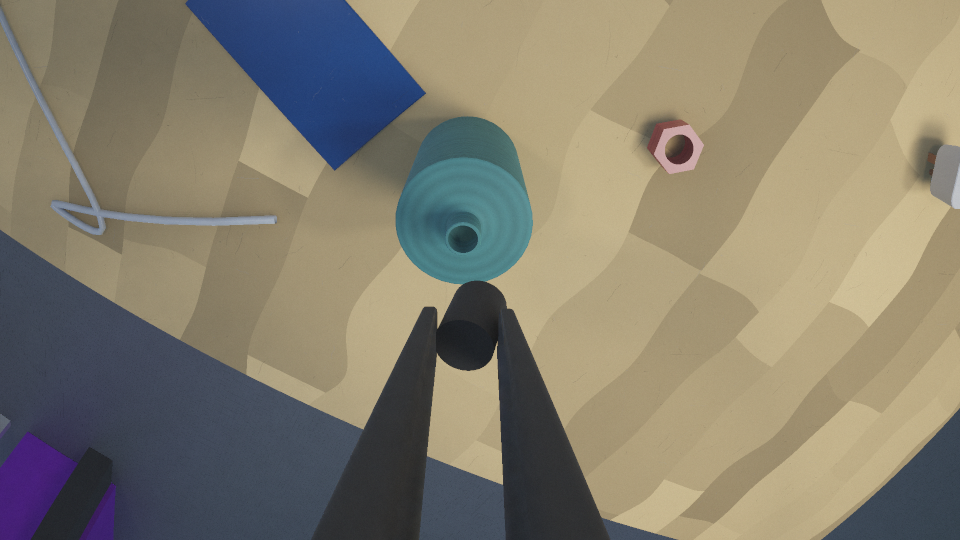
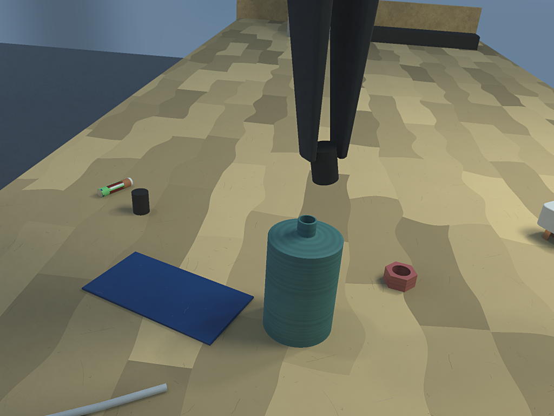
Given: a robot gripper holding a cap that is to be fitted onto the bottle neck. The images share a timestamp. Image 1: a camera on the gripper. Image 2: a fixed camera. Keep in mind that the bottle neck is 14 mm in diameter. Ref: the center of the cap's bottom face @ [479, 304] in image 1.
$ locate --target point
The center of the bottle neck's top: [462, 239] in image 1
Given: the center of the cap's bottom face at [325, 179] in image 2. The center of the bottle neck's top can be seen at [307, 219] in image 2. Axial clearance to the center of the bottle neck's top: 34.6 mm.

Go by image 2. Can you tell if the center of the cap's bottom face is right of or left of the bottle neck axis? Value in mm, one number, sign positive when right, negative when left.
9.5

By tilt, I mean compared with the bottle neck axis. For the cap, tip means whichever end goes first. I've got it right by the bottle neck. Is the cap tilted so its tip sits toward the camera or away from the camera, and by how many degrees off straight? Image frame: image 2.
Tip away from the camera, 5°

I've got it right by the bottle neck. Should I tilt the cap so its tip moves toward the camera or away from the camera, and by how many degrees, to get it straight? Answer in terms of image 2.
Tip toward the camera, 5°

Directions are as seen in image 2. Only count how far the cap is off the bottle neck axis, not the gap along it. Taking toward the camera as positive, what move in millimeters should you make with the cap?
-3.4 mm

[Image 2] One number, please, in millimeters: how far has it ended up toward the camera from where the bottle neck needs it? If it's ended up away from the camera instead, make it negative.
+3.4 mm
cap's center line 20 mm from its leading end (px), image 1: [466, 337]
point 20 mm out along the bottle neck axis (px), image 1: [461, 263]
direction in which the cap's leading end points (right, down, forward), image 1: [0.20, -0.44, 0.87]
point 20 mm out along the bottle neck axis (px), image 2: [310, 194]
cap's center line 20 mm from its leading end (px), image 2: [323, 152]
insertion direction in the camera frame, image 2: [-0.06, 0.88, 0.47]
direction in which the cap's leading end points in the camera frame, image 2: [0.13, 0.84, 0.53]
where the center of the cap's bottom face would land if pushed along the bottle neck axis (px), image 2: [320, 223]
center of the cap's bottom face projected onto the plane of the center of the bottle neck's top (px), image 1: [479, 257]

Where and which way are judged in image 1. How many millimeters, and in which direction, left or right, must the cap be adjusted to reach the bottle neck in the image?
6.6 mm, left

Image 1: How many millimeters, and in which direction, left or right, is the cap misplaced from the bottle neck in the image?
6.6 mm, right
